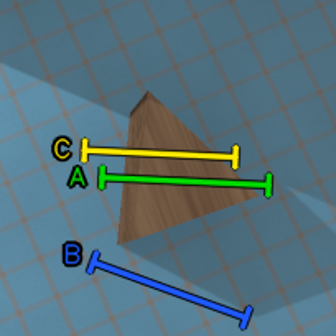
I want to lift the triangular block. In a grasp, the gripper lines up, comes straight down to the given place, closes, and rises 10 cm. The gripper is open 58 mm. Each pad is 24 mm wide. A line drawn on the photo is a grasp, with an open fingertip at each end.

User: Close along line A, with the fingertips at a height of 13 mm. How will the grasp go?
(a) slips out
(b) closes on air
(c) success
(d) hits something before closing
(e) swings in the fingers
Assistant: c
